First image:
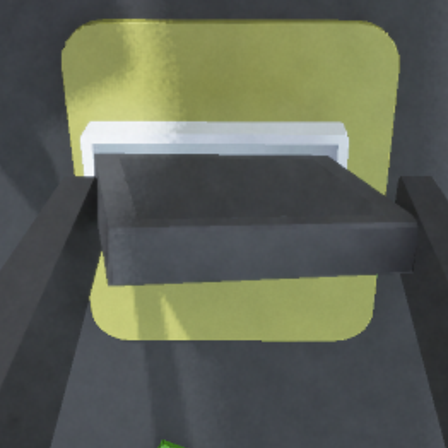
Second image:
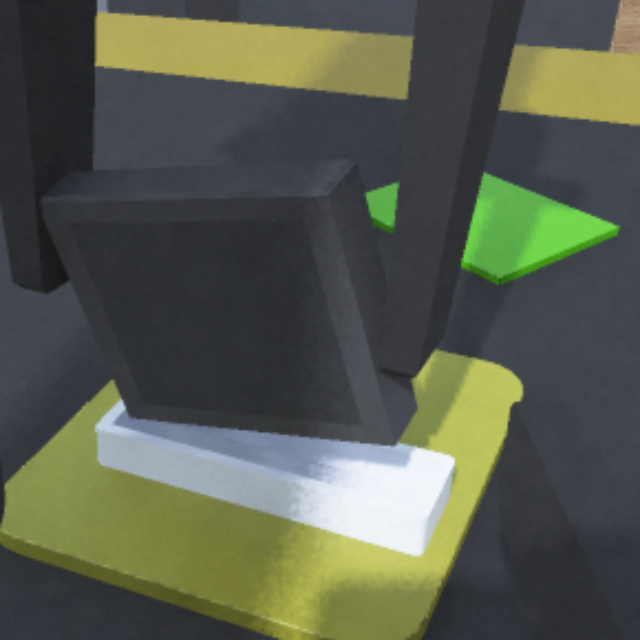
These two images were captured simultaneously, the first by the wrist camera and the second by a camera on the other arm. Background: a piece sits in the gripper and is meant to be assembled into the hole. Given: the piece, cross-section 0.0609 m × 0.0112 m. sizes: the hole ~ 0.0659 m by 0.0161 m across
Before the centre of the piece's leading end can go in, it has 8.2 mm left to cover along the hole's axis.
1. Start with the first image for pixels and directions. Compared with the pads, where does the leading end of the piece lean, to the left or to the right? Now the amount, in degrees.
left, 15°

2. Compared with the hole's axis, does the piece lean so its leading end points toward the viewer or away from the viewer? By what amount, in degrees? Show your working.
Leading end at [214, 174]
50 mm back along its center line: [270, 249]
If it were straight, that would be at [202, 286]
The difference has a component of 36.6 px toward the viewer
At about 4.4 px/mm, that's 36.6 / 4.4 = 8.3 mm
Its tail end leans asin(8.3 / 50) = 10° that way, so its leading end points away from the viewer
So: away, 10°

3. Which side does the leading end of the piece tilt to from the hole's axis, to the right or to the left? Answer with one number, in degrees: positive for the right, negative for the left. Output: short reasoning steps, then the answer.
Leading end at [214, 174]
50 mm back along its center line: [270, 249]
If it were straight, that would be at [202, 286]
The difference has a component of 63.5 px to the right
At about 5.23 px/mm, that's 63.5 / 5.23 = 12.1 mm
Its tail end leans asin(12.1 / 50) = 14° that way, so its leading end points to the left
So: -14

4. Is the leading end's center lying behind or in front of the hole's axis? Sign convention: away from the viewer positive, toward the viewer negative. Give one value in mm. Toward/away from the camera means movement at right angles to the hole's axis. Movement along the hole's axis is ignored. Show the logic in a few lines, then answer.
The first image: leading end at [214, 174], hole at [215, 171]
The second image: leading end at [266, 416], hole at [272, 442]
Let g be the gap along the axis, d the offset away from the first image's camera, and s the offset to the right in the first image
s ≈ -0.1 mm
In the first image it looks 0.8 mm out along the axis: 0.43 g + 0.9 d = 0.8
In the second image it looks 5.1 mm out along the axis: 0.81 g + 0.51 d + 0.27 s = 5.1
Solving: g = 8.3 mm, d = -3.1 mm
So: -3.1

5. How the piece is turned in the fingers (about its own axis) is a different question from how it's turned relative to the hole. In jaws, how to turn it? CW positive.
-5°

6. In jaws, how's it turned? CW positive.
+5°

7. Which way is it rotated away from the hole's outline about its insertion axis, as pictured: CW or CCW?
CW
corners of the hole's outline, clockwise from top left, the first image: [91, 143], [338, 144], [334, 198], [96, 197]
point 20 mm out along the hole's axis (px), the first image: [211, 206]
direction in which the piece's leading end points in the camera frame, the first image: [-0.26, -0.30, 0.92]
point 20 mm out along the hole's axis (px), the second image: [275, 358]
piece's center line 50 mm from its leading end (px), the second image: [188, 190]
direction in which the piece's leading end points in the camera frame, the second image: [0.28, 0.78, 0.56]
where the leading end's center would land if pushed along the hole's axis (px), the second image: [265, 450]
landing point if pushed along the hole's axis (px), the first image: [215, 161]

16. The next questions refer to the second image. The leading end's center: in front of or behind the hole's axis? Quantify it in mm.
in front, 2.7 mm
